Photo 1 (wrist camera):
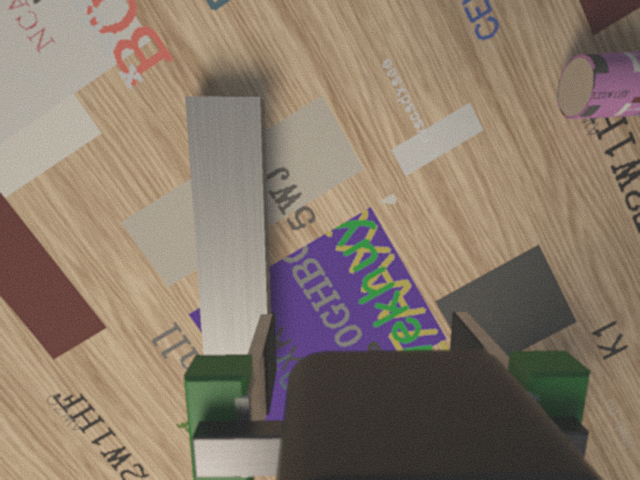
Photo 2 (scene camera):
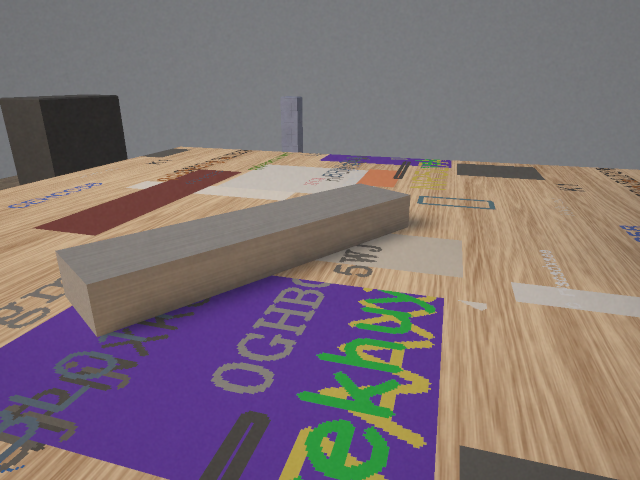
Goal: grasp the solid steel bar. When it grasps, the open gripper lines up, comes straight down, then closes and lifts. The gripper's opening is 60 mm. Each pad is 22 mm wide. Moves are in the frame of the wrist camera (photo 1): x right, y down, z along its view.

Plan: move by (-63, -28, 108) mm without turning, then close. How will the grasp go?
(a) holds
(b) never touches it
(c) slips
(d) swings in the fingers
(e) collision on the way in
a

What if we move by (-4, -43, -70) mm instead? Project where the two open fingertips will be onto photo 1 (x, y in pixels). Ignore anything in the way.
(205, 194) and (558, 191)

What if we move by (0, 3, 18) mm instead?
(281, 338) and (434, 336)
